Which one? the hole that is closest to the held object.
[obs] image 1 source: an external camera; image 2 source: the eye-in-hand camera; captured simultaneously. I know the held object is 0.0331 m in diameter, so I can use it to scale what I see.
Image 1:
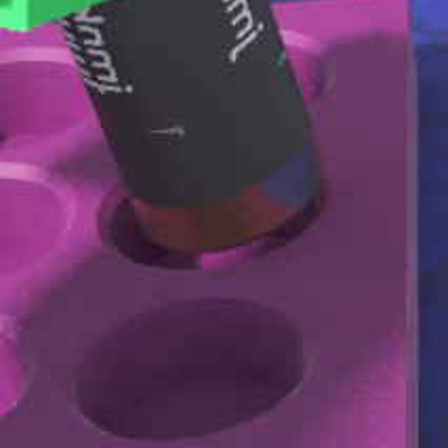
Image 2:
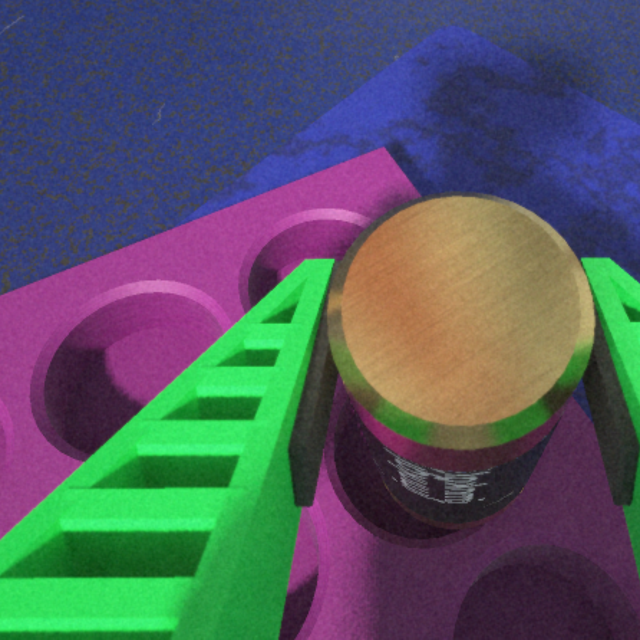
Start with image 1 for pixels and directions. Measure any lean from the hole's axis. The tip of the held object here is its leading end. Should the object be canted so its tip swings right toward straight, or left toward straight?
Left
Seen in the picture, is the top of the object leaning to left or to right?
left
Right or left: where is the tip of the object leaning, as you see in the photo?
right
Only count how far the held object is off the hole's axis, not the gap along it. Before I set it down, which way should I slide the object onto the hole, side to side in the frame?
Left
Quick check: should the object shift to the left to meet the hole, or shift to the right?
It should shift to the left.
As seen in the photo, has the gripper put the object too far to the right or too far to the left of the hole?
It has put it too far to the right.
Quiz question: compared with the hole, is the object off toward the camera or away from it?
Toward it
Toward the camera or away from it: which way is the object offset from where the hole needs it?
Toward
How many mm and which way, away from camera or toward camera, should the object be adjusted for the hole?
5.1 mm away from the camera.
